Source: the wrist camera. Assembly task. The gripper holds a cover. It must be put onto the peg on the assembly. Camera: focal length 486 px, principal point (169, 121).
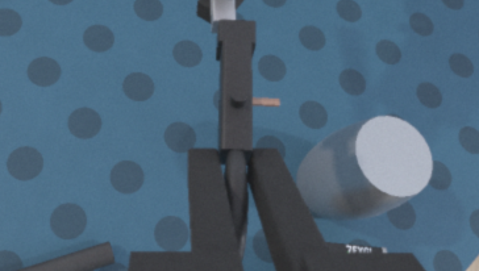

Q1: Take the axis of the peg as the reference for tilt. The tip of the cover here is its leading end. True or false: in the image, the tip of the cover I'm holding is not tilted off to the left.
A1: True
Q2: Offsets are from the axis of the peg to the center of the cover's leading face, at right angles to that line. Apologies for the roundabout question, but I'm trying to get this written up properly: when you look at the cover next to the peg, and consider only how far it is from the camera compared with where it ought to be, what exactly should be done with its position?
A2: Move it closer to the camera
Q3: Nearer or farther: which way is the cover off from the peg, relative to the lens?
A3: Farther
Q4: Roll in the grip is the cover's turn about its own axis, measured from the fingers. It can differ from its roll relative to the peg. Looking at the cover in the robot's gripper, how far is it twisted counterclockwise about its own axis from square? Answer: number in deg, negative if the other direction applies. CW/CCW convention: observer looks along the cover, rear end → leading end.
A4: 0.0
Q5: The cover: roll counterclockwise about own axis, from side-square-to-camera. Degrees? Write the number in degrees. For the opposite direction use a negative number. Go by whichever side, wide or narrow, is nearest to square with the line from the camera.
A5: -6.1
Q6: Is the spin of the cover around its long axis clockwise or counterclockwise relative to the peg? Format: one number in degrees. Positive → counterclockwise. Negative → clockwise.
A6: 1.2
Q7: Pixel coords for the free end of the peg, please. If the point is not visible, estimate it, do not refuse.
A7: (223, 27)
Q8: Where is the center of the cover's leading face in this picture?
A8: (235, 30)
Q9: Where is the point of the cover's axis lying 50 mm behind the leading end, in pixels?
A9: (234, 184)
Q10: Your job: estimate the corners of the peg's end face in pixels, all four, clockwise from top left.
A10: (213, 20), (236, 20), (233, 33), (211, 33)
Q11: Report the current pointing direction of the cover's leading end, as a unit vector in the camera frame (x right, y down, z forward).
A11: [0.06, -0.91, 0.41]
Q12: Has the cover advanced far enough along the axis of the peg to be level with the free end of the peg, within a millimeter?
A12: yes
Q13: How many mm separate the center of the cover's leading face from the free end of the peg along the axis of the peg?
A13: 0.5 mm
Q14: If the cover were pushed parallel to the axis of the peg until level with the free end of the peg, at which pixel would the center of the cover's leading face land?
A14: (235, 28)
